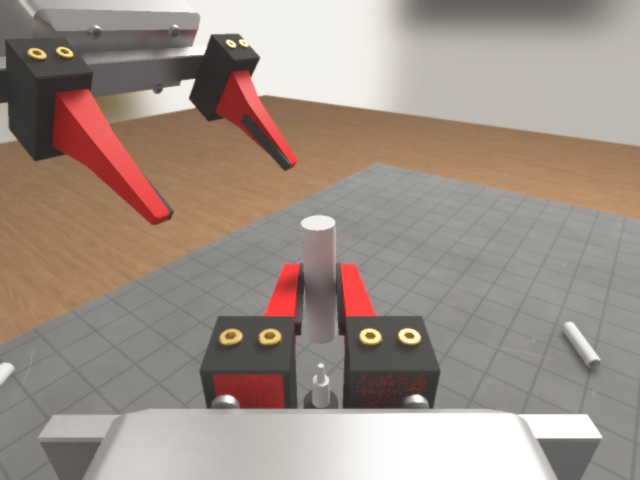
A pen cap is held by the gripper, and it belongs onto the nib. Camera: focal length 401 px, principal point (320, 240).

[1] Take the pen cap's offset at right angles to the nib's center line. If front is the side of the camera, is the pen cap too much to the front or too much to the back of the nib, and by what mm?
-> Too much to the front, 2 mm.

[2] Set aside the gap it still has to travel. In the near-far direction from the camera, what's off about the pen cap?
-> It's too near the camera.

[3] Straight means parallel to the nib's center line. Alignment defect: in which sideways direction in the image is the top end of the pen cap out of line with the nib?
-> Left

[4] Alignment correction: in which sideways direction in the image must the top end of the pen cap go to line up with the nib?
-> Right
